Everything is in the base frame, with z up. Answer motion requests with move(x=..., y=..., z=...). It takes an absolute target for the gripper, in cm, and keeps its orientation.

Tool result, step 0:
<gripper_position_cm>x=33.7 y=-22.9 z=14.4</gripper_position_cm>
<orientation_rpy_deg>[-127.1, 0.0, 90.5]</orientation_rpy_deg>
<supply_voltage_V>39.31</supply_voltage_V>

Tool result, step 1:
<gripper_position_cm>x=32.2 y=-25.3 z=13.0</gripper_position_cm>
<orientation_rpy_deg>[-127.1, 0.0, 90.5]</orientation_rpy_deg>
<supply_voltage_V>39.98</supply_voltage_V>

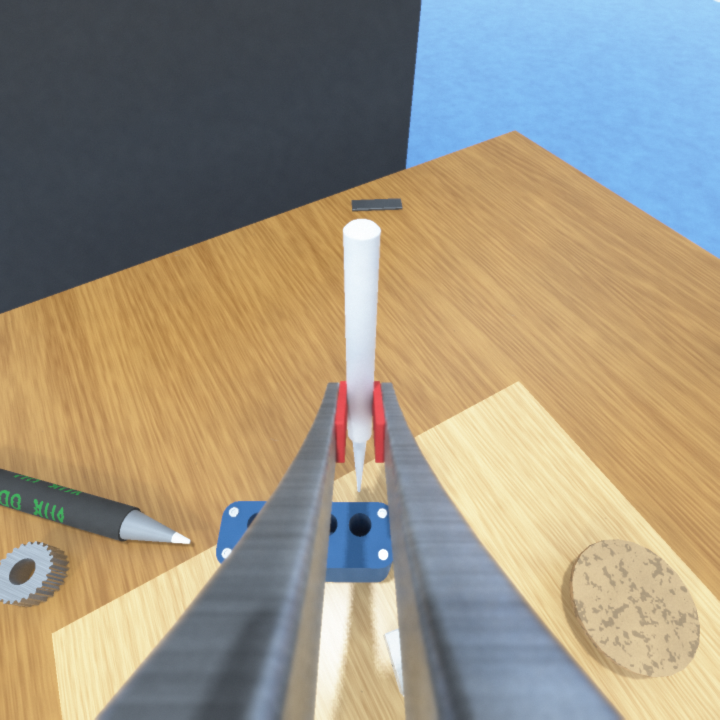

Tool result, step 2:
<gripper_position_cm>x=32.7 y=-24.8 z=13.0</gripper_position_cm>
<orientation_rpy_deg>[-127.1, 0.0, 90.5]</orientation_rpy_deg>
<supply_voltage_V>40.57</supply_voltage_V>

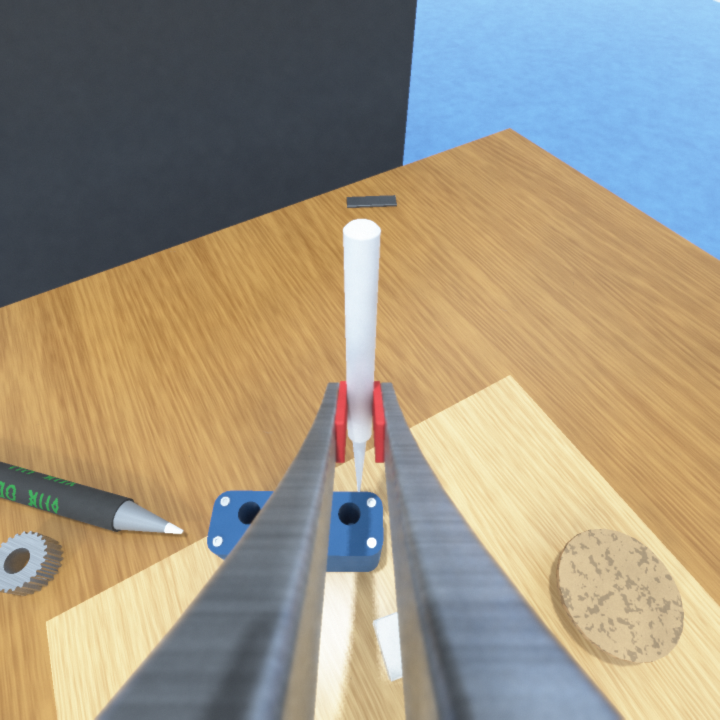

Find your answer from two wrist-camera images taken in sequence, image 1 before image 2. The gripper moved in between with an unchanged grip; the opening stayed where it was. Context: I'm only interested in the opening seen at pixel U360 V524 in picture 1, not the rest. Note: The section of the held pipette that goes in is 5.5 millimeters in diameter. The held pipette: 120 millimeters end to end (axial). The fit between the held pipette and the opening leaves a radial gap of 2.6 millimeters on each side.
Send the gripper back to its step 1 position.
move(x=32.2, y=-25.3, z=13.0)
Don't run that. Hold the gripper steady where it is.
move(x=32.7, y=-24.8, z=13.0)
